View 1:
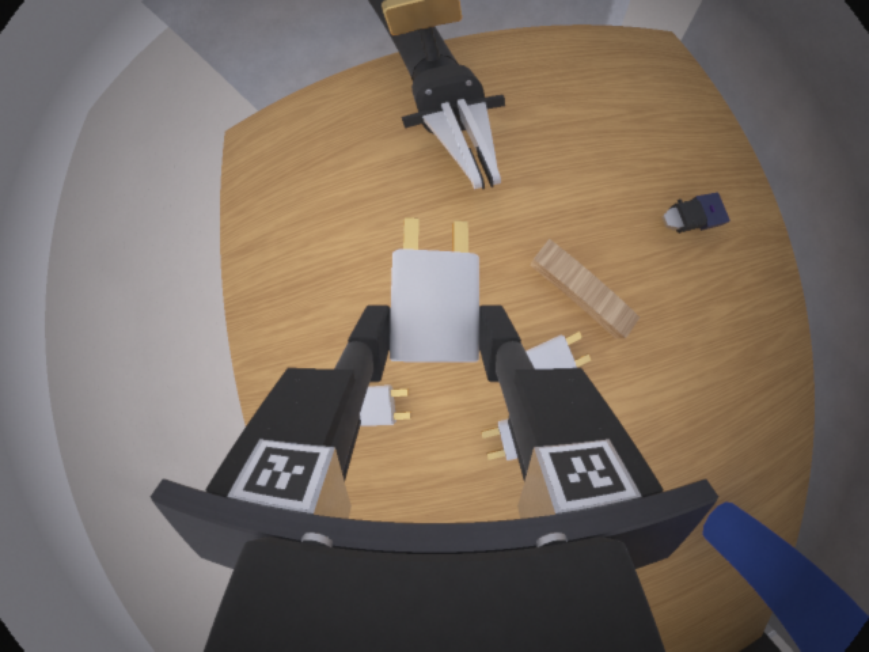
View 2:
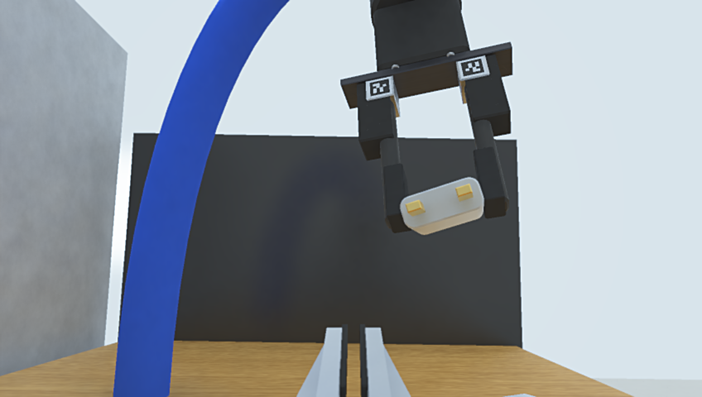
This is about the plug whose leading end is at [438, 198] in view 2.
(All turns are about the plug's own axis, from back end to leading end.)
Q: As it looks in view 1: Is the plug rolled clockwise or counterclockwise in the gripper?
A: Clockwise

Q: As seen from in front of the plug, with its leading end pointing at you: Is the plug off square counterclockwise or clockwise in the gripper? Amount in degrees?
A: 8 degrees counterclockwise
